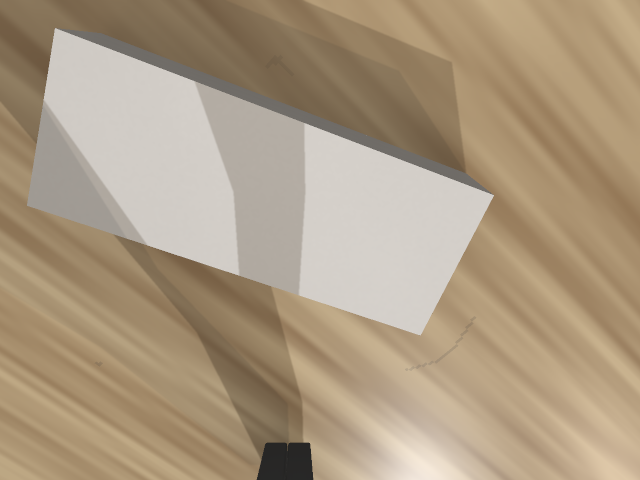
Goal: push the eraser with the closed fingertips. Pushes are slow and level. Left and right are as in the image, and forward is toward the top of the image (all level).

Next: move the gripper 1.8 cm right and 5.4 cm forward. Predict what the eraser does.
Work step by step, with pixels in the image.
The push goes from (288, 474) to (394, 217).
In the image, it goes mostly up.
The center of mass is at (264, 188).
The push's line passes right of the center of mass.
Pushing up, right of the center of mass, turns it counterclockwise.
Answer: It slides, and turns counterclockwise by about 35° (seen from above).
